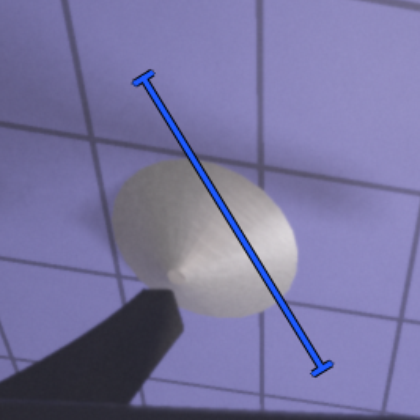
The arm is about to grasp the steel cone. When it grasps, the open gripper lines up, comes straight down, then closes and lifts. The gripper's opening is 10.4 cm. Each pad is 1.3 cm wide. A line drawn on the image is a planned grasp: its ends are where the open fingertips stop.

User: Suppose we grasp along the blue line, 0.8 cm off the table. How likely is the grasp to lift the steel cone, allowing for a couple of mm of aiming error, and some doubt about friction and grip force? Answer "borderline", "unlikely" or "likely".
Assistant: unlikely
